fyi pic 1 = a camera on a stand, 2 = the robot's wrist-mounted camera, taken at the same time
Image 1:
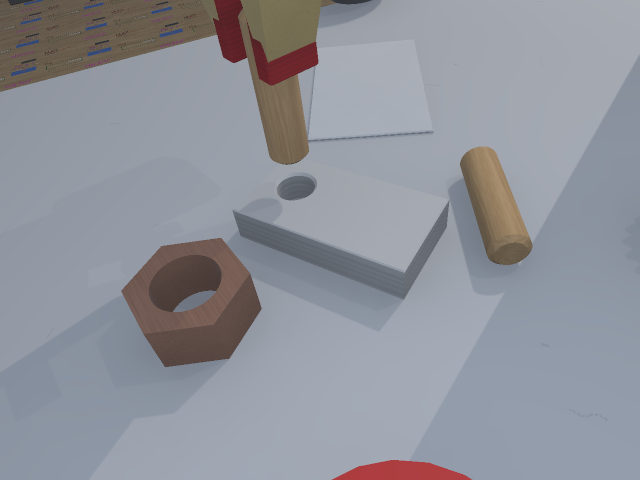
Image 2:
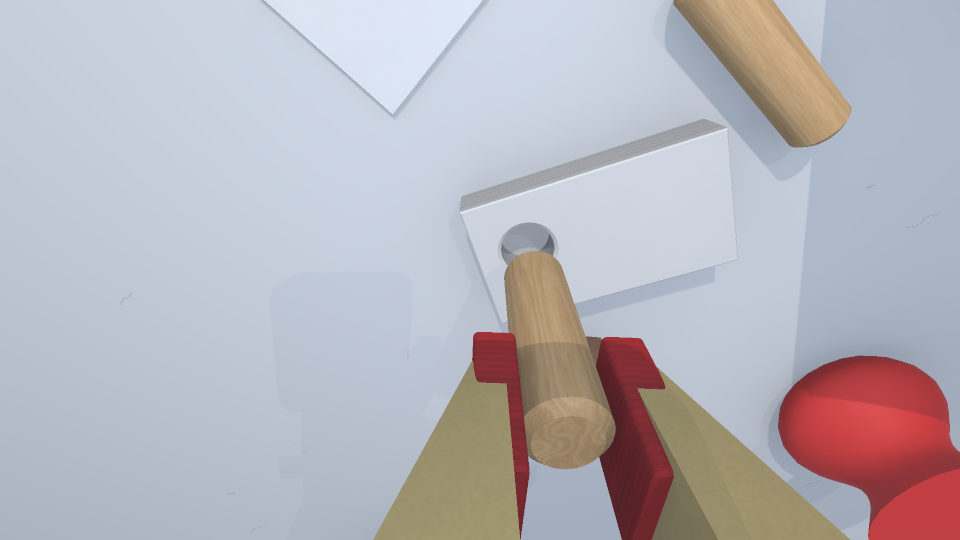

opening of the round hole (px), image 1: [295, 185]
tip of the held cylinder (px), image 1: [289, 155]
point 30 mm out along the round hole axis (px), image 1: [283, 123]
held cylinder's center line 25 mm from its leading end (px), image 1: [279, 98]
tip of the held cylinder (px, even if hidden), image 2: [533, 274]
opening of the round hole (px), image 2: [528, 250]
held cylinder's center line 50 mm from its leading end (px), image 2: [561, 412]
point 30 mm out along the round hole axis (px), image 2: [538, 303]
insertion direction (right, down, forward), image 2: [0.01, -0.46, 0.89]
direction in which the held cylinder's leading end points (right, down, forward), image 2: [0.01, -0.46, 0.89]
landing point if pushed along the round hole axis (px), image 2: [528, 250]
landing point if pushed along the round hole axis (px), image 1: [295, 185]
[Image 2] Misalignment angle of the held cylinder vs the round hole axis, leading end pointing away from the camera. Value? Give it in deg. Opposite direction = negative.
0.0
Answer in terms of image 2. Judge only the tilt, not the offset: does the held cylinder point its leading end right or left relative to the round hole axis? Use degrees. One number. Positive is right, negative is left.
0.0
